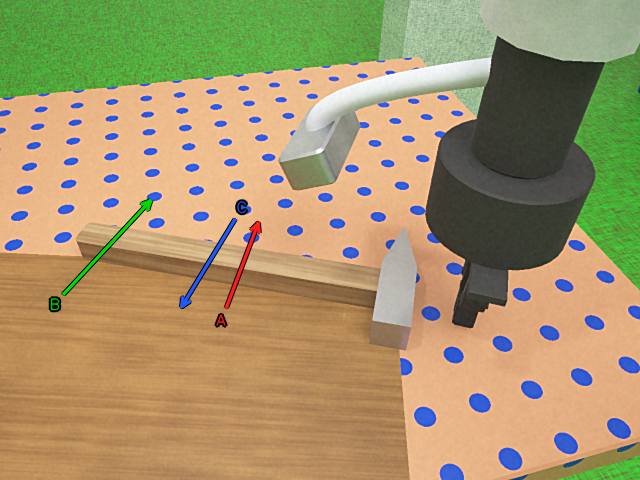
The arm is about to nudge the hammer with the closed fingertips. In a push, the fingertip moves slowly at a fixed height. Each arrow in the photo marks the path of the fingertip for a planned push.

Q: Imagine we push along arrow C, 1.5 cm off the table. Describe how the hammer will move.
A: It slides, and turns counterclockwise by about 30° (seen from above).
